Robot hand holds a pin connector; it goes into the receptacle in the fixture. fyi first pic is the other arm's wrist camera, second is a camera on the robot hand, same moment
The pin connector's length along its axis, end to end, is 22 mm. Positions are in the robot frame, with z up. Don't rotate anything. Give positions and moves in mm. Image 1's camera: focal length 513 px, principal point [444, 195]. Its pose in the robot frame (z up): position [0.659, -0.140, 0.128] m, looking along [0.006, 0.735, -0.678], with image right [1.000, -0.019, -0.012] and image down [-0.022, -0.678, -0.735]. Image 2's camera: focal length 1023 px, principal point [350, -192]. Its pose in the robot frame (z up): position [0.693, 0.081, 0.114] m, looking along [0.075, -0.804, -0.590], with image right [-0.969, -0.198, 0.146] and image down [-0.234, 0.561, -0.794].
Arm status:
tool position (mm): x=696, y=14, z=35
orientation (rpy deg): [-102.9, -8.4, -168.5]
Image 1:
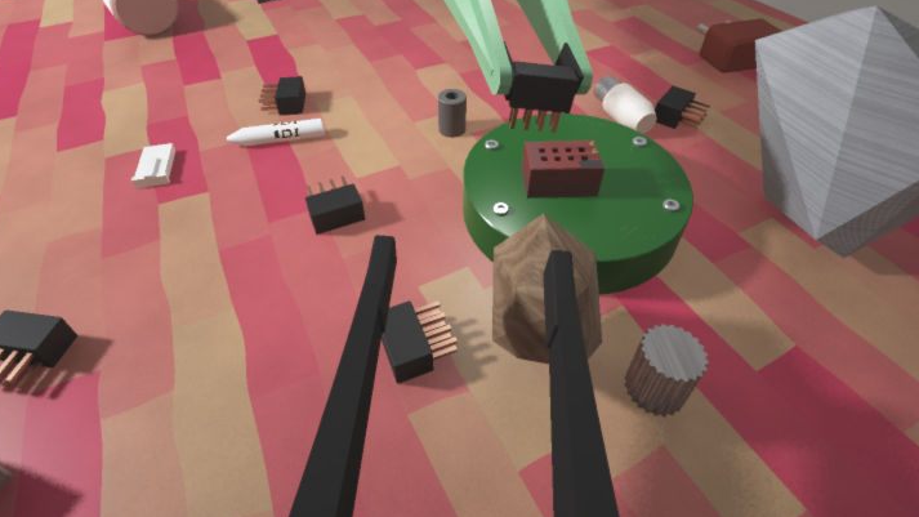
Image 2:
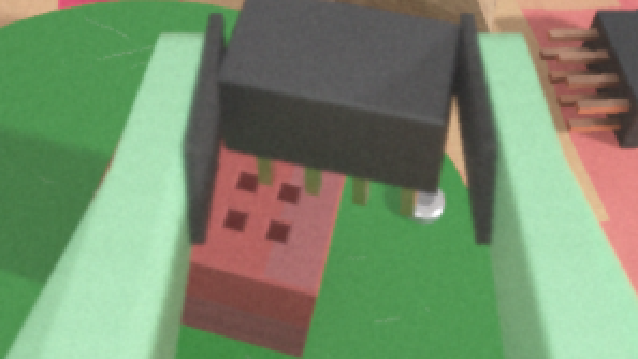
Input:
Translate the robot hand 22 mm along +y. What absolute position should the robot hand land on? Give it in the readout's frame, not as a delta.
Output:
x=696, y=36, z=35
